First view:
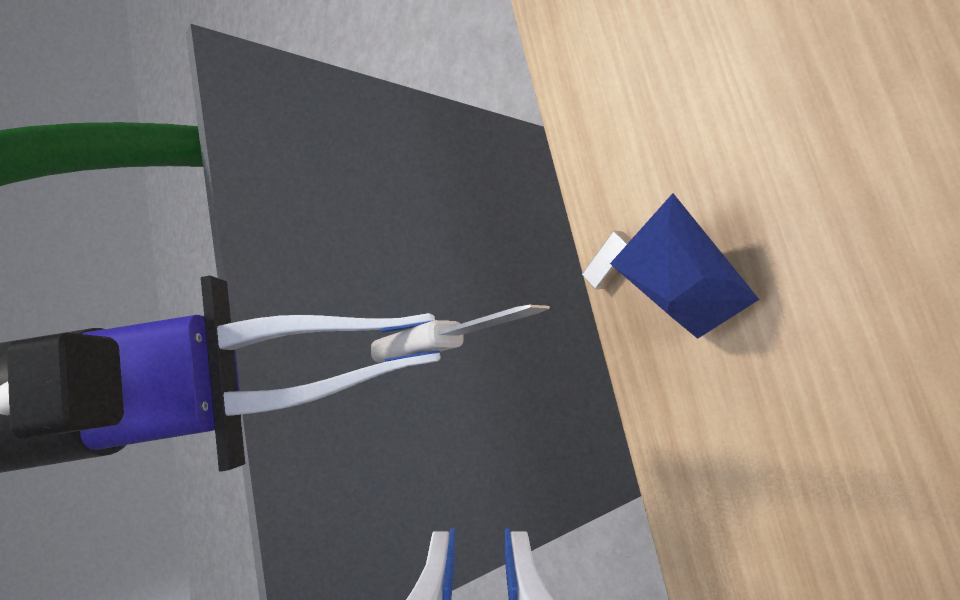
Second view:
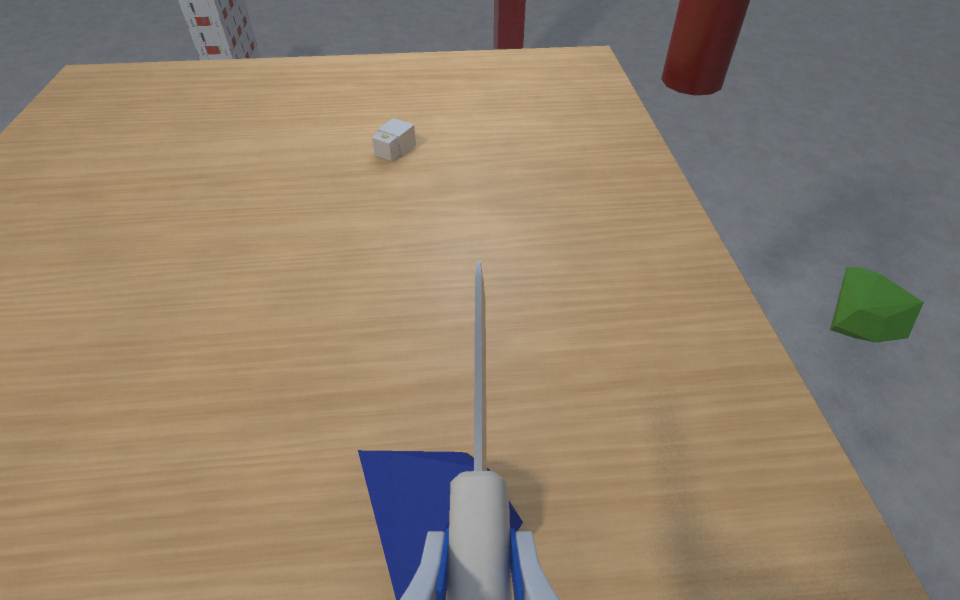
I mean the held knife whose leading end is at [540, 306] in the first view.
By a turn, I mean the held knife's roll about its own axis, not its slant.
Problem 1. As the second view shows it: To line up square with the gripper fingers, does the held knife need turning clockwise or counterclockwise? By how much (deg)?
6 degrees clockwise
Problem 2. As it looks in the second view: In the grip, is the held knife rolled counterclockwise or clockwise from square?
Counterclockwise
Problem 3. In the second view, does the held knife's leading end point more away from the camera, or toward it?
Away
